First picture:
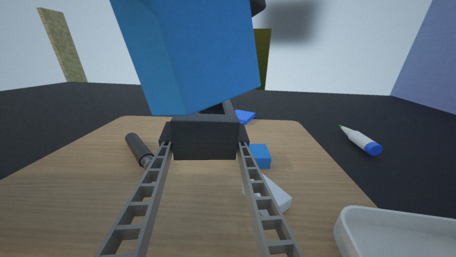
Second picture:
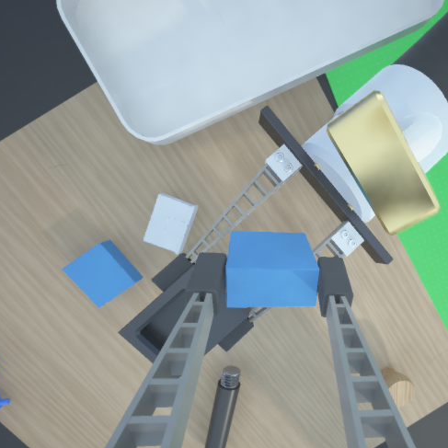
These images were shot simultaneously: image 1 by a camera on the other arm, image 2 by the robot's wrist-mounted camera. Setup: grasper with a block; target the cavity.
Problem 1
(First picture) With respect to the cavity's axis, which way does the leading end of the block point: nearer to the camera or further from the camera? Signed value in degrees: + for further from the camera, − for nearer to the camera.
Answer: -9
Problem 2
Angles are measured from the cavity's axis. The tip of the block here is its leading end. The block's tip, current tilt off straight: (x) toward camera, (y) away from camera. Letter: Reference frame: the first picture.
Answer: x
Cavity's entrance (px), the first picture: (212, 105)
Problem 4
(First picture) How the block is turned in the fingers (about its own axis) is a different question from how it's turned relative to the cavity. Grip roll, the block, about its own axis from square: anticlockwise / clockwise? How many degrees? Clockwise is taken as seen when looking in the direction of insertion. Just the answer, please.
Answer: 1° clockwise
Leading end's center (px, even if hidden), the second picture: (268, 248)
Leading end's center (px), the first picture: (214, 99)
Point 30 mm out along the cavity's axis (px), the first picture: (213, 65)
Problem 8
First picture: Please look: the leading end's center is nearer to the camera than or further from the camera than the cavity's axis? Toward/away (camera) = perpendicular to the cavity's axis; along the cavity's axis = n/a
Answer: Nearer
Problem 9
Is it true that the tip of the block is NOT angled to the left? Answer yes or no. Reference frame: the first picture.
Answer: yes
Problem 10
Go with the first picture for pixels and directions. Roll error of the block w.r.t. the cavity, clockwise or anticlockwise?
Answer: Clockwise
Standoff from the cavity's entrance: 25.0 mm
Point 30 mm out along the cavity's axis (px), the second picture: (153, 345)
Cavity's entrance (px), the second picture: (173, 323)
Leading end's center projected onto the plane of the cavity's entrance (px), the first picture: (211, 160)
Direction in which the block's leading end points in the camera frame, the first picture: [0.20, 0.93, 0.32]
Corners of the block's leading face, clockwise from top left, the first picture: (153, 116), (226, 91), (260, 86), (188, 115)
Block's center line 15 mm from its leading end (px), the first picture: (202, 50)
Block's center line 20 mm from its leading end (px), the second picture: (270, 266)
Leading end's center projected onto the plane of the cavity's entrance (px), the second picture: (269, 243)
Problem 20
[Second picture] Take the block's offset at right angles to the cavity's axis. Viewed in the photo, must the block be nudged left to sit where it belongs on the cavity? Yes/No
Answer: Yes
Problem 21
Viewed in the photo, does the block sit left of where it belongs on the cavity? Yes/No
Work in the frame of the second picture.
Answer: No
